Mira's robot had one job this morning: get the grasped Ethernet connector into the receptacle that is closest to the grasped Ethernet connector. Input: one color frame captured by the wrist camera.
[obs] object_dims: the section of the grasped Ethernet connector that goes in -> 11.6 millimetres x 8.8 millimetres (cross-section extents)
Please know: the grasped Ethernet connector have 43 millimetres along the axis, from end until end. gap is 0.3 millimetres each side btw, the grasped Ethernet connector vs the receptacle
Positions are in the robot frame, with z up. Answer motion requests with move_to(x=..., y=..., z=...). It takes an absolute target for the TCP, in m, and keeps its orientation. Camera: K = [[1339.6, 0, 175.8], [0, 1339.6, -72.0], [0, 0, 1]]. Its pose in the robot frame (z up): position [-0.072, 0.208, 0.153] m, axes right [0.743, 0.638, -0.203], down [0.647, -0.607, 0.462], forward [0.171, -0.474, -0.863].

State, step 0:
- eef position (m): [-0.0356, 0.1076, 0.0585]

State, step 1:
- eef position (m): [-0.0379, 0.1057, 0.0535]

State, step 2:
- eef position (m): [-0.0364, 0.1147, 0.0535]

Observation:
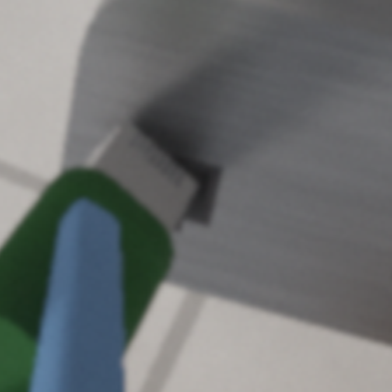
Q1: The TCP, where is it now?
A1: [-0.0364, 0.1147, 0.0535]

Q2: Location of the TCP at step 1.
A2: [-0.0379, 0.1057, 0.0535]

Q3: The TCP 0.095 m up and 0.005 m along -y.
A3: move_to(x=-0.0364, y=0.1097, z=0.1485)

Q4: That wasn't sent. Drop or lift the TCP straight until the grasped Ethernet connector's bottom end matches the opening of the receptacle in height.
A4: move_to(x=-0.0364, y=0.1147, z=0.0510)
